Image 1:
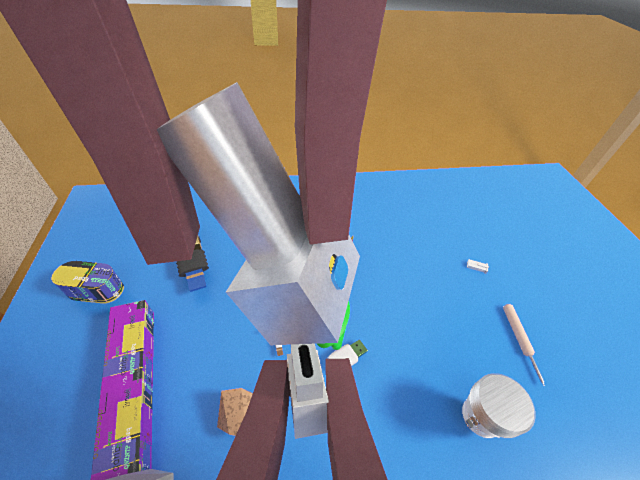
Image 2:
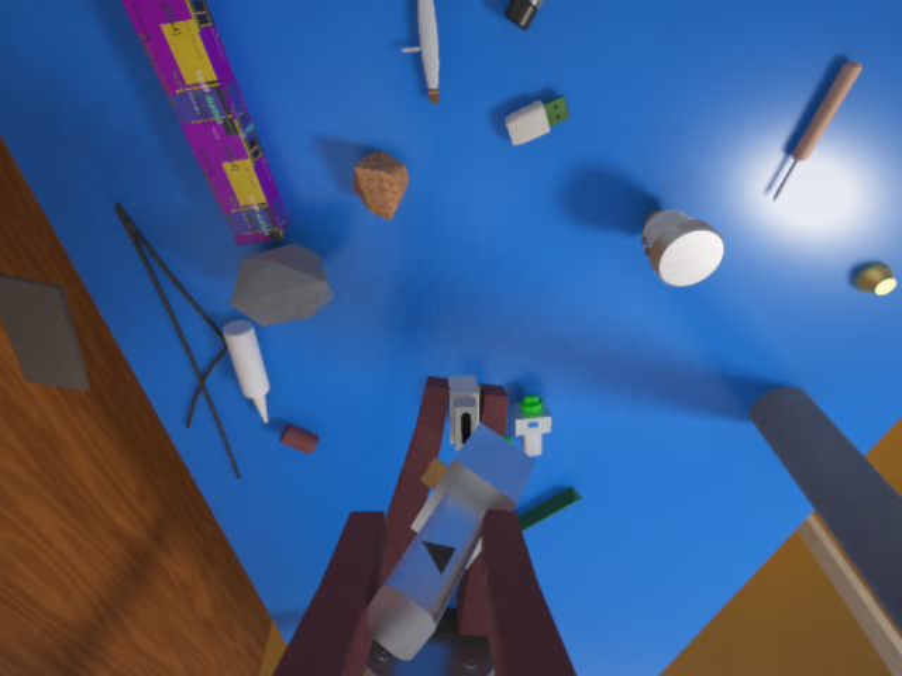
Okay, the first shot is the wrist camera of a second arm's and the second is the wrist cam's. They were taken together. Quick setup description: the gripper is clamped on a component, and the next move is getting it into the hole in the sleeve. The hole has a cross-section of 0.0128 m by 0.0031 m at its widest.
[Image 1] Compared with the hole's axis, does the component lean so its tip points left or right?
right

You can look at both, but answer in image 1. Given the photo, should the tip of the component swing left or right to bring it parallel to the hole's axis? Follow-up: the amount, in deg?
25° left

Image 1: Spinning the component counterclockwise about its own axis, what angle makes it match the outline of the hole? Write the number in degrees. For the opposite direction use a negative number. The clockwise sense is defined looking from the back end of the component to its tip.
28

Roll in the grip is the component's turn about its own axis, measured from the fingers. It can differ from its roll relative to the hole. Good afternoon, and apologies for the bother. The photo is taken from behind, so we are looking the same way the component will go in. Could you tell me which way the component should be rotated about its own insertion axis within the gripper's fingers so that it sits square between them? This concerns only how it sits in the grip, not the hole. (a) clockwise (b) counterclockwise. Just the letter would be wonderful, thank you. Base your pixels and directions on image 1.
b

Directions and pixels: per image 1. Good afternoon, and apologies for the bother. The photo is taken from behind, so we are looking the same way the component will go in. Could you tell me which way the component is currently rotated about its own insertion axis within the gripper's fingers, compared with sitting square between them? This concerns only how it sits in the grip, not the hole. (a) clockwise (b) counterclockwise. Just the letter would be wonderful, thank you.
a

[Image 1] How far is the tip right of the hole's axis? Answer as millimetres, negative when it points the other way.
10.8

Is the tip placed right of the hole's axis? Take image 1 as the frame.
yes

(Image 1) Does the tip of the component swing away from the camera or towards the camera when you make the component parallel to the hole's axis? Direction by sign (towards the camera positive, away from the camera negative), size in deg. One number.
5

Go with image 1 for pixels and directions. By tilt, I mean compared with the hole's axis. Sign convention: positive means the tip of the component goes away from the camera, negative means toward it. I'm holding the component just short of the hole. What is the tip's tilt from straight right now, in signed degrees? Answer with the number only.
5

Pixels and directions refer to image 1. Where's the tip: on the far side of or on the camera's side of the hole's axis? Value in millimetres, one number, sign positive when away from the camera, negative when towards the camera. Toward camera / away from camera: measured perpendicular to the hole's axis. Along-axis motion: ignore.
0.8

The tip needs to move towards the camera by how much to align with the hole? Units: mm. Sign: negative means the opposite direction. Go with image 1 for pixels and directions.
0.8
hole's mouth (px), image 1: (305, 360)
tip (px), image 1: (341, 333)
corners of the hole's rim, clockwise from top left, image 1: (298, 345), (307, 344), (313, 376), (303, 377)
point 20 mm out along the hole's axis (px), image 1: (304, 311)
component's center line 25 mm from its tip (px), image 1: (303, 274)
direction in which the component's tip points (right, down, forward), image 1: [0.42, 0.75, 0.52]
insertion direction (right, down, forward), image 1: [0.00, 0.86, 0.50]
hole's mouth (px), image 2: (466, 429)
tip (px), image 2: (500, 448)
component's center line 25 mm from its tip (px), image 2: (474, 491)
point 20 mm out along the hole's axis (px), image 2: (470, 461)
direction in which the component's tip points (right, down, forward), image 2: [0.39, -0.31, 0.87]
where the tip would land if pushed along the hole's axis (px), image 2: (496, 431)
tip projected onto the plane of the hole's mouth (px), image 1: (339, 358)
